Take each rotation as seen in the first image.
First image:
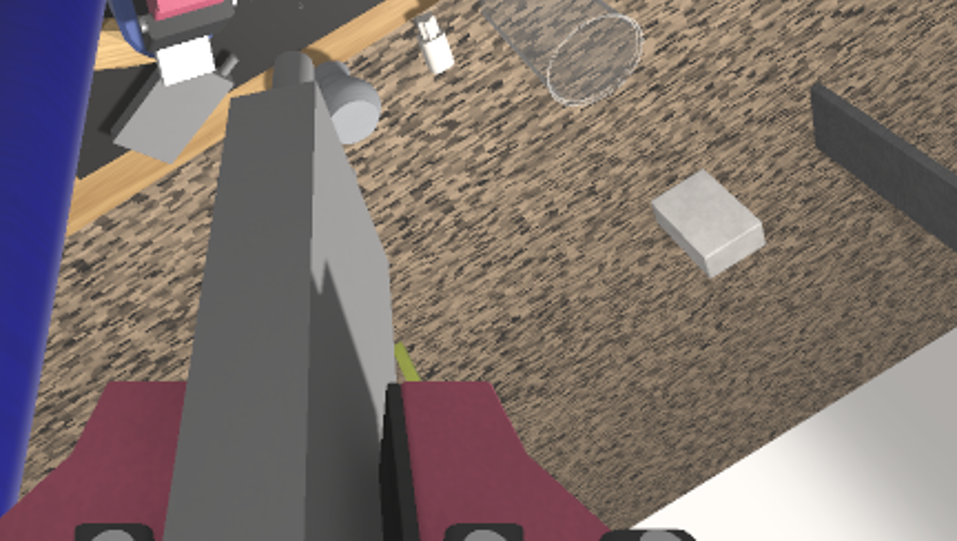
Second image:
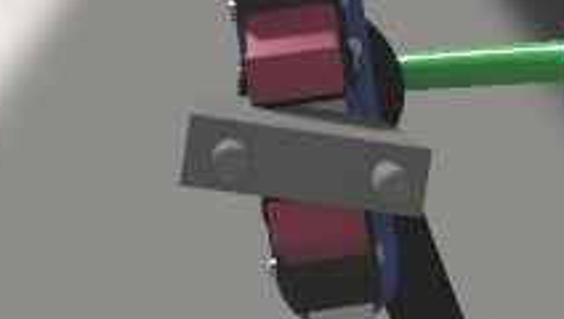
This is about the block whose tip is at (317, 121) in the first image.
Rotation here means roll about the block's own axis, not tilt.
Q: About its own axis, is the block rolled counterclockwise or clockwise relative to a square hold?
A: counterclockwise

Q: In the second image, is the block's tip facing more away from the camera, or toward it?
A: toward

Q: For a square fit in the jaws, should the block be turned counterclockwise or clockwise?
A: clockwise
